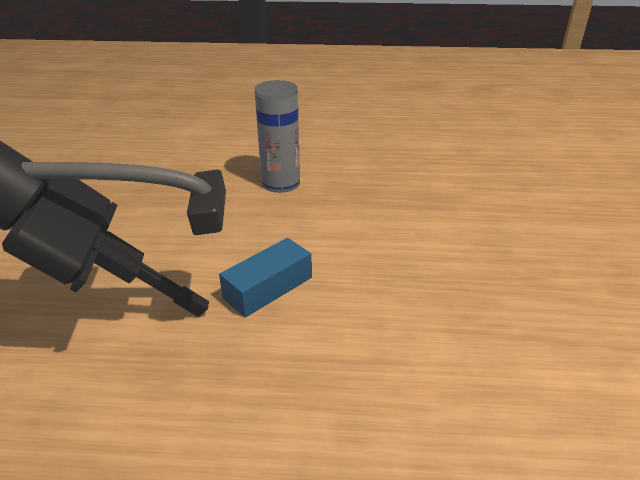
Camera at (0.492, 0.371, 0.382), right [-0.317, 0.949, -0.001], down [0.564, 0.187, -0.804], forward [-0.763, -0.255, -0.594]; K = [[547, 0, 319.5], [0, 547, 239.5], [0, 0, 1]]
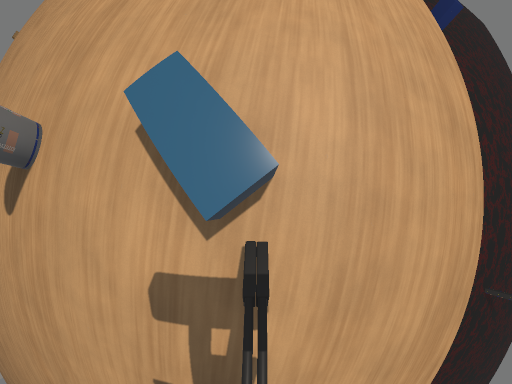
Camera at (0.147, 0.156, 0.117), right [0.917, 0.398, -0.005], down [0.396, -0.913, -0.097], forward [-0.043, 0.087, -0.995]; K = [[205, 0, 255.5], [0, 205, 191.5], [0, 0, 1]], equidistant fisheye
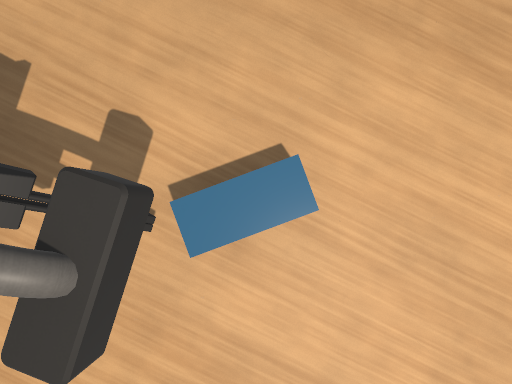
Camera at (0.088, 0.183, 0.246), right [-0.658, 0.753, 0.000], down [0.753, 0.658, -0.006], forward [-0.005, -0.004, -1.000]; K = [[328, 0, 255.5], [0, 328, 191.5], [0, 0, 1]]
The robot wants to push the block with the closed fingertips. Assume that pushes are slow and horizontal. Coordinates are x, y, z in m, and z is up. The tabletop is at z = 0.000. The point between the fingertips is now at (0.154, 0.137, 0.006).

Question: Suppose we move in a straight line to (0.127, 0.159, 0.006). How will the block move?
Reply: It slides along with almost no turn.
